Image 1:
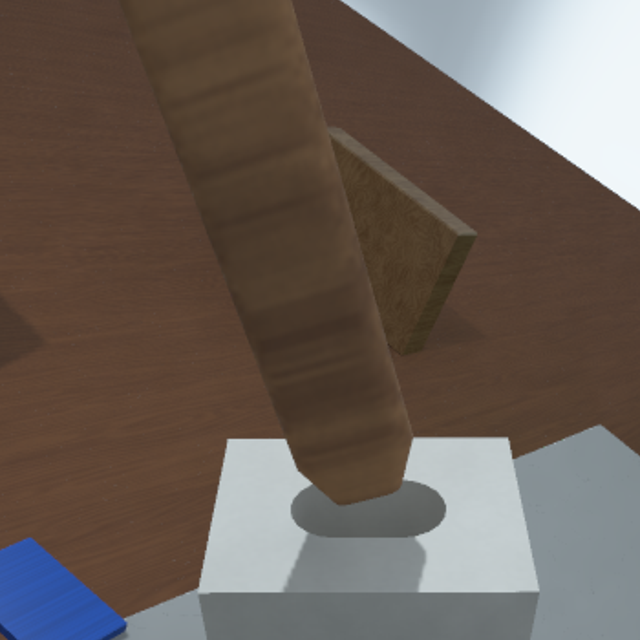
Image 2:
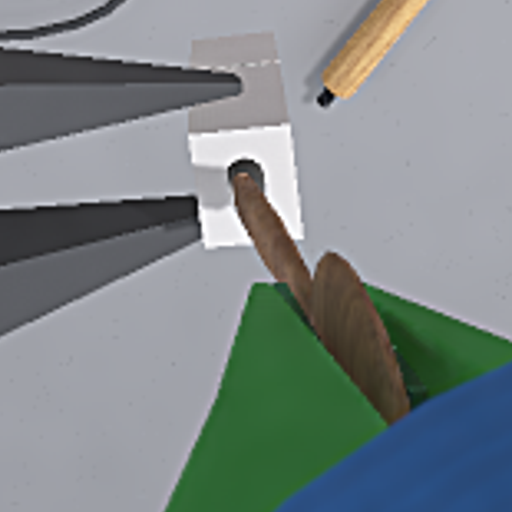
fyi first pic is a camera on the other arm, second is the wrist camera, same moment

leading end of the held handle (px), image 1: (367, 492)
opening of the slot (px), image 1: (368, 507)
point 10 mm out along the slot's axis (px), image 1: (368, 409)
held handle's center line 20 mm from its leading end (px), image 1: (290, 259)
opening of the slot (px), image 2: (246, 187)
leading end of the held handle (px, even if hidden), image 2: (242, 193)
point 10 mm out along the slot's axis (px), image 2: (248, 210)
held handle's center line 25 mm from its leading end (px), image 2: (258, 218)
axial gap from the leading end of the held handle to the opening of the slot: 2.4 mm
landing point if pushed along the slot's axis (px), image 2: (242, 187)
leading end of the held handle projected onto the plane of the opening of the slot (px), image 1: (367, 514)

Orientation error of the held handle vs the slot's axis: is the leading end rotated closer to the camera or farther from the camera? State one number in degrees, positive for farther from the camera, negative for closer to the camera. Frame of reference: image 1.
-7

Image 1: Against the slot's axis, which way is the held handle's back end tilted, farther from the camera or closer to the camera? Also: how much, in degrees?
7° farther

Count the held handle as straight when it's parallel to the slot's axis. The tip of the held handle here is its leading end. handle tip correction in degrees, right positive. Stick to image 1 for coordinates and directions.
-16

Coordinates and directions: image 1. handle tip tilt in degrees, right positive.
16

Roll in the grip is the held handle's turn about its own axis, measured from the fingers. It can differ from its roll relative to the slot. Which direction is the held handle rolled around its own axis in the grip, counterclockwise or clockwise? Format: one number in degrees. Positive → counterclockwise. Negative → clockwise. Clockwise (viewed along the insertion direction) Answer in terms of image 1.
8

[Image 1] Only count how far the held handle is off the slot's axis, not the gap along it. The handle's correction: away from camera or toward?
Away from the camera.
